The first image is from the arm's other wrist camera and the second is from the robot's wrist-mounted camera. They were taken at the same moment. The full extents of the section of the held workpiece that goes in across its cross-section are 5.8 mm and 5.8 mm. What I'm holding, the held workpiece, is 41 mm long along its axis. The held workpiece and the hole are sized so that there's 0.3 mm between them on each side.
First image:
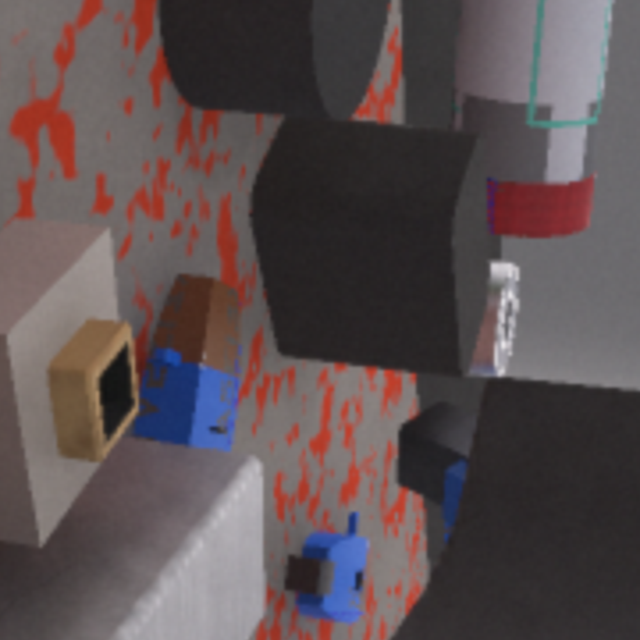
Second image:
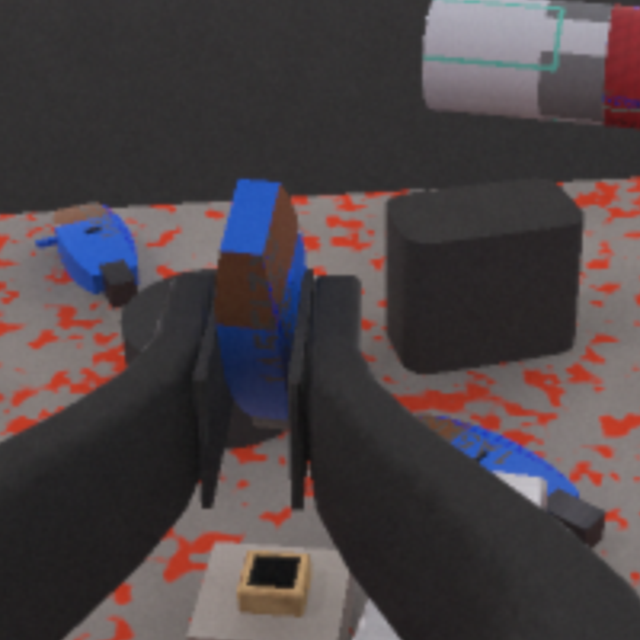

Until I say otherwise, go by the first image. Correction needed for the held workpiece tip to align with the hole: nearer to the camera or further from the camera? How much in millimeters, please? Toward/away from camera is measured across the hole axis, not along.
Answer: 2 mm nearer
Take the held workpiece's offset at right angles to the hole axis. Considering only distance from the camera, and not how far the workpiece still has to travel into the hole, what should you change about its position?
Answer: Move it closer to the camera
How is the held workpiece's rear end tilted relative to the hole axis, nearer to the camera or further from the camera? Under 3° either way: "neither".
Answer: Nearer
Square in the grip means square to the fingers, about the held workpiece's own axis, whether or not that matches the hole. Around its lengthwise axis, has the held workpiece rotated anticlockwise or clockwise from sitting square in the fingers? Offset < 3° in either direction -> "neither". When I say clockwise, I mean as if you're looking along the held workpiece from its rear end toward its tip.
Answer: Clockwise
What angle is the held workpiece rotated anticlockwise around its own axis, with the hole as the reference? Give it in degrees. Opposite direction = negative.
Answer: -3
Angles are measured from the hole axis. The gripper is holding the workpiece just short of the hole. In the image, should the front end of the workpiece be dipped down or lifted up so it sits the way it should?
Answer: down
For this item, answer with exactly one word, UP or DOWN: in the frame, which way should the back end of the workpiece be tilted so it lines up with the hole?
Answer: UP
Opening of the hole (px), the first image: [116, 392]
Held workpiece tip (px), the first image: [417, 441]
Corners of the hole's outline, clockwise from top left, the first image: [127, 343], [133, 404], [106, 442], [98, 379]
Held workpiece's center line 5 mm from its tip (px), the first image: [464, 462]
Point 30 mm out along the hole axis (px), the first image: [447, 436]
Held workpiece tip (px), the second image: [279, 410]
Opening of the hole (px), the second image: [274, 571]
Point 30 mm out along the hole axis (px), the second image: [262, 398]
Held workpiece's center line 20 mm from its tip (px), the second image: [266, 325]
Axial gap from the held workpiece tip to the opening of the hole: 27 mm
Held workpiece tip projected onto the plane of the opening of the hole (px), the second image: [289, 565]
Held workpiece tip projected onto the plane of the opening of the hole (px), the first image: [125, 401]
